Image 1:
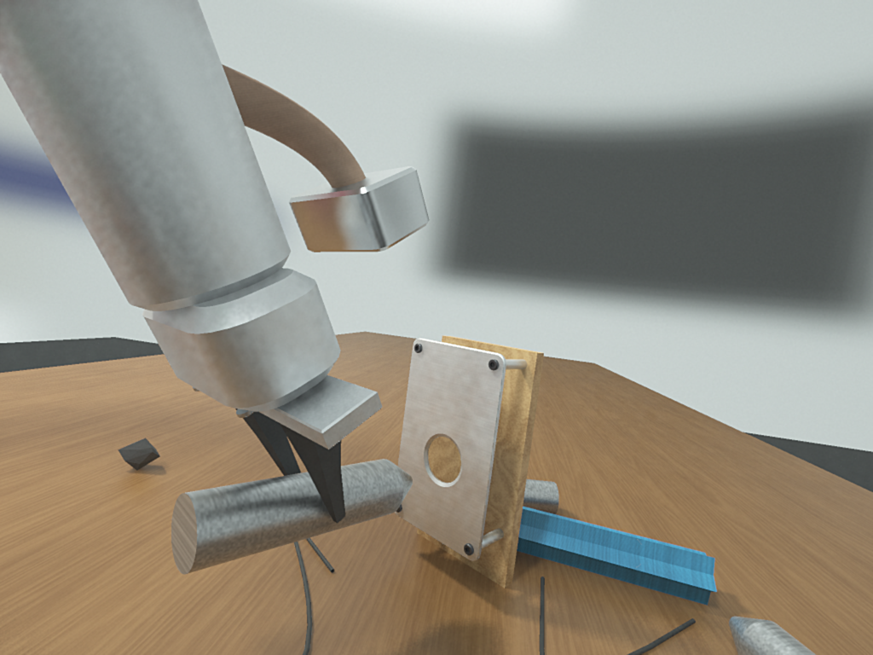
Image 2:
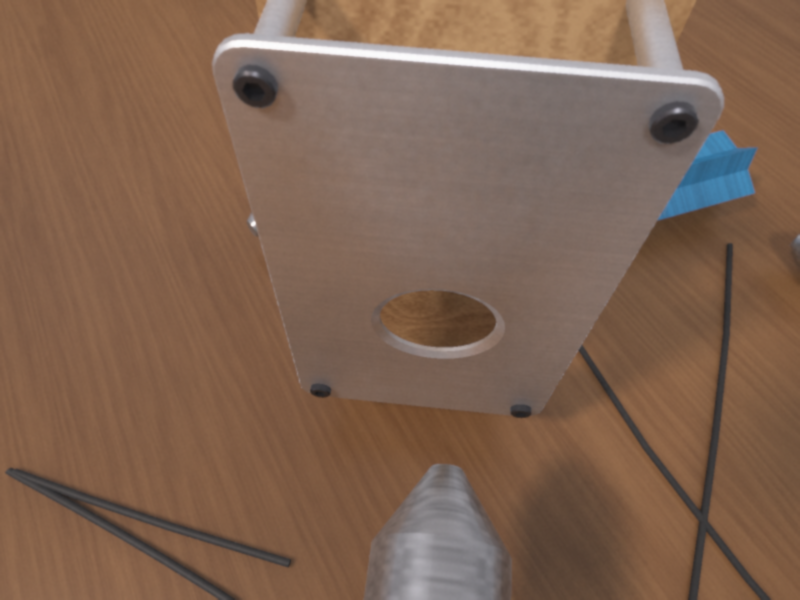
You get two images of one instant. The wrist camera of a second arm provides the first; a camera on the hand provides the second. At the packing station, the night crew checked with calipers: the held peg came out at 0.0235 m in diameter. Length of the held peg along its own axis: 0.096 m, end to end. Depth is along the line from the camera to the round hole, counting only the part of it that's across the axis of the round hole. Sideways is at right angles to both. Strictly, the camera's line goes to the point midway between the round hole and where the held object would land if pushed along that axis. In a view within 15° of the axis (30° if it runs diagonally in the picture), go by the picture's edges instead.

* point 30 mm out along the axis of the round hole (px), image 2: [426, 474]
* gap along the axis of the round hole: 27.6 mm
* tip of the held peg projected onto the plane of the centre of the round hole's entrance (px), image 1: [446, 469]
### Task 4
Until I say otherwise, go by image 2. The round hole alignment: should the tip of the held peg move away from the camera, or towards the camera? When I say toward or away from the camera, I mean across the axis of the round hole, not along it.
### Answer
towards
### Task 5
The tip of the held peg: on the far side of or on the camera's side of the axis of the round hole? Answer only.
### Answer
far side
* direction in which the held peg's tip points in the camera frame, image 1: [0.68, 0.09, 0.73]
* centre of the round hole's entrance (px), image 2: [437, 327]
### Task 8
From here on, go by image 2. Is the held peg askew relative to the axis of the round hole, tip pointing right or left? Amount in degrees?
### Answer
right, 1°
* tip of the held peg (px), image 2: [446, 469]
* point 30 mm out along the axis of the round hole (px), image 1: [400, 470]
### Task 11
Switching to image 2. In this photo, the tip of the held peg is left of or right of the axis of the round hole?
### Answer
right
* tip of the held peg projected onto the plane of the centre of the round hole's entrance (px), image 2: [453, 338]
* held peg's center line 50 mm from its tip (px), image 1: [314, 502]
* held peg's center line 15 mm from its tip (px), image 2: [440, 557]
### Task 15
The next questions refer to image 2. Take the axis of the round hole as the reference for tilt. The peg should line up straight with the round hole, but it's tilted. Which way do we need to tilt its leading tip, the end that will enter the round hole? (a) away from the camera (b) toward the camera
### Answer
b
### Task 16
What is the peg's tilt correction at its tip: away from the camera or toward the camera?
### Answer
The tip needs 2° toward the camera.
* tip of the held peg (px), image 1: [408, 480]
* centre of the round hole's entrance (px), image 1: [442, 460]
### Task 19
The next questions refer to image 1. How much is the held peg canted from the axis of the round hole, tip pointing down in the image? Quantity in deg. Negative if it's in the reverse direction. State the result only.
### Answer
+2
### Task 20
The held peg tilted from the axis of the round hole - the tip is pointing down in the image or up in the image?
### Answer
down
